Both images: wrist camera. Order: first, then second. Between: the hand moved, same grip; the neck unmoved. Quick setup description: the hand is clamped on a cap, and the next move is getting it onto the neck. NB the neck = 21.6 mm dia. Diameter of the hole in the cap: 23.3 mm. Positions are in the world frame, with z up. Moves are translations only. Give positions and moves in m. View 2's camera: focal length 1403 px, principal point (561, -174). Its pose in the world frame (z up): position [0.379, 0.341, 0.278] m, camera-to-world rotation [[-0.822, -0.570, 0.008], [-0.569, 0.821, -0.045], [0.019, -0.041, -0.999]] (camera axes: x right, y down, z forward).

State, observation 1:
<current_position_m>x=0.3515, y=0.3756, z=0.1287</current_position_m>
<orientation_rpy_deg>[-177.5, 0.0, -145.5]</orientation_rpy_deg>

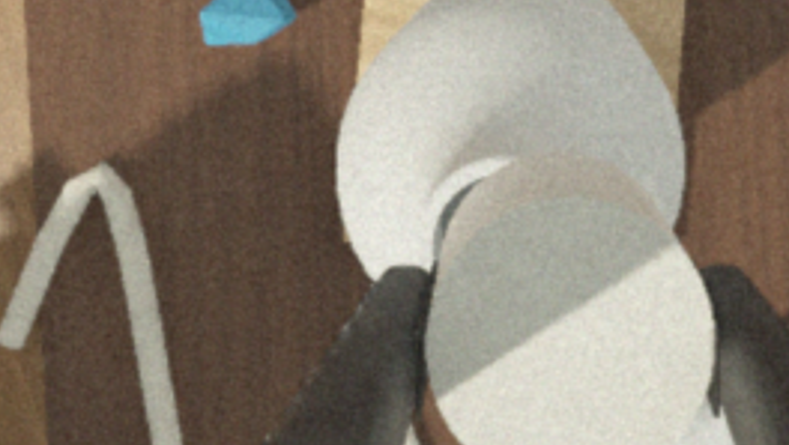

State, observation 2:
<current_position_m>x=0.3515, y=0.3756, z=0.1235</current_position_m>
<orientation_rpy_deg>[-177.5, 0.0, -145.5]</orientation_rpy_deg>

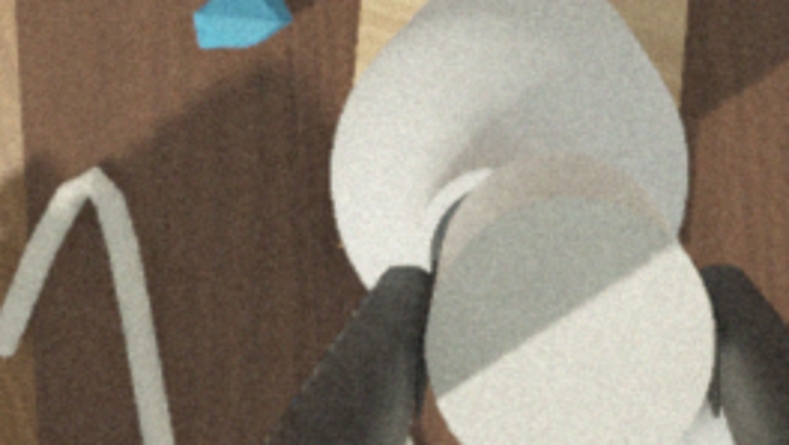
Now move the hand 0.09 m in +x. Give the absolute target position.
x=0.4415, y=0.3756, z=0.1235
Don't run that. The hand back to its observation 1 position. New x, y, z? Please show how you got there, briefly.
Now at x=0.3515, y=0.3756, z=0.1235
Move by x=0.0000, y=0.0000, z=0.0052
x: 0.3515 + 0.0000 = 0.3515
y: 0.3756 + 0.0000 = 0.3756
z: 0.1235 + 0.0052 = 0.1287
=> x=0.3515, y=0.3756, z=0.1287
